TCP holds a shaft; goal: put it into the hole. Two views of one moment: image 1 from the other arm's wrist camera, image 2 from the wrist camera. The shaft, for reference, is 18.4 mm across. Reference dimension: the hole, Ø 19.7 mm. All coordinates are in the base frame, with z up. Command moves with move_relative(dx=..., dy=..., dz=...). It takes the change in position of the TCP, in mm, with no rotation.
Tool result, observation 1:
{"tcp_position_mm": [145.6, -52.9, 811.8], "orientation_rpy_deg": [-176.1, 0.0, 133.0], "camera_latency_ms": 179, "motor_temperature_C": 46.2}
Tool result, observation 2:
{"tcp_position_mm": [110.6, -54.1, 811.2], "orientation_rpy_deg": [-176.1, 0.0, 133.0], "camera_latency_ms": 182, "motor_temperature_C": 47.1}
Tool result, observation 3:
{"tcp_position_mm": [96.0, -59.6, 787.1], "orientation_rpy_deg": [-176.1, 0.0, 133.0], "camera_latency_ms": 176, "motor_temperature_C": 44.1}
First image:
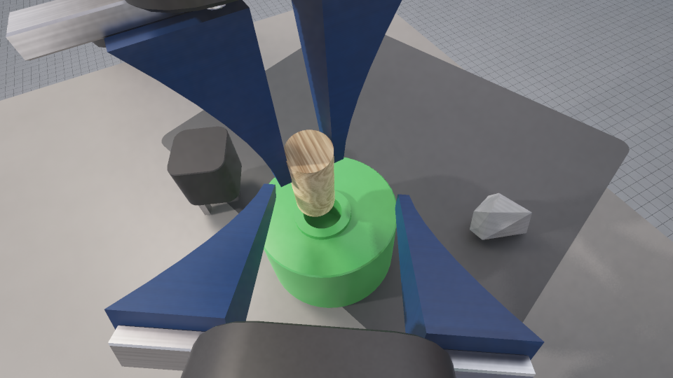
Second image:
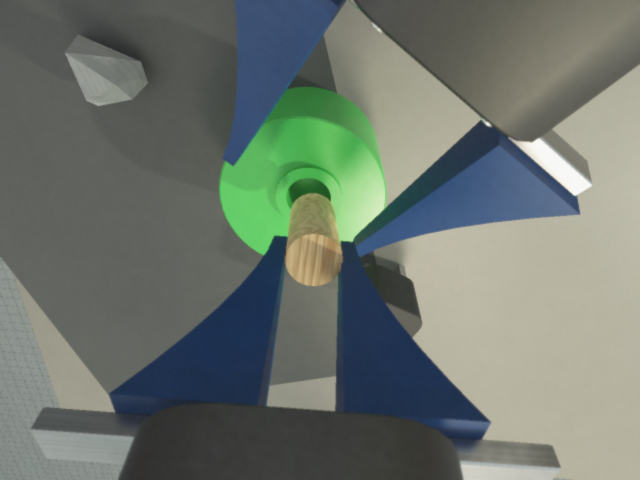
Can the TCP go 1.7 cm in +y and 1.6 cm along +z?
move_relative(dx=0.0, dy=17.0, dz=16.0)
